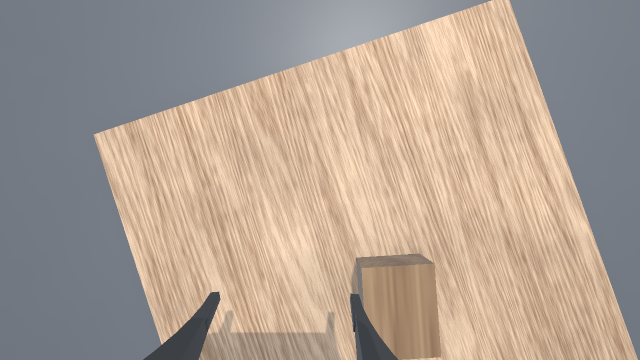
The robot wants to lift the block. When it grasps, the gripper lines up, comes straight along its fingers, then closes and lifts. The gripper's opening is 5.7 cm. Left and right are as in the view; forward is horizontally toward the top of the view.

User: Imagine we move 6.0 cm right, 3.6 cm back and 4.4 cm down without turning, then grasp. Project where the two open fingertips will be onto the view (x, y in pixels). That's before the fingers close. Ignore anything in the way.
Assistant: (348, 333) and (448, 334)

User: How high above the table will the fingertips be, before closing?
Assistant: 1.8 cm

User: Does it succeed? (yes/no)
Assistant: yes
